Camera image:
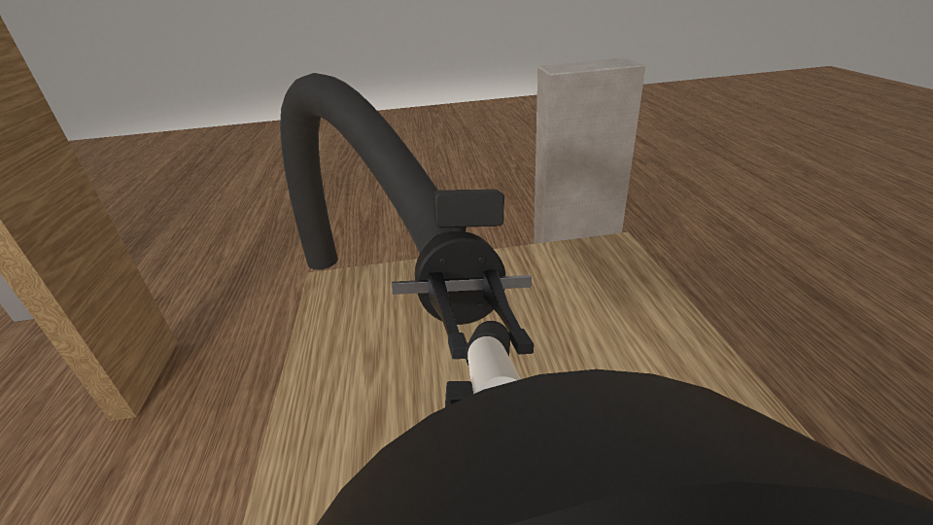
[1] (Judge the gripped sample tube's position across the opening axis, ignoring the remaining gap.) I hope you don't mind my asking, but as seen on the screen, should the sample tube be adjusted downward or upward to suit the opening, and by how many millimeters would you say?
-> Downward, 2.3 mm
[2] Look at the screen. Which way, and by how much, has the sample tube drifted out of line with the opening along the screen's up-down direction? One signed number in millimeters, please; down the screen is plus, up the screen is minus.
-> -2.3 mm
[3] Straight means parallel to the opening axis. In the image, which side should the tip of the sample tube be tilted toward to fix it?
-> Right
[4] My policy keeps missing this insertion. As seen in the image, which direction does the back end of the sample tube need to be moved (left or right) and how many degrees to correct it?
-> Left, 8 degrees
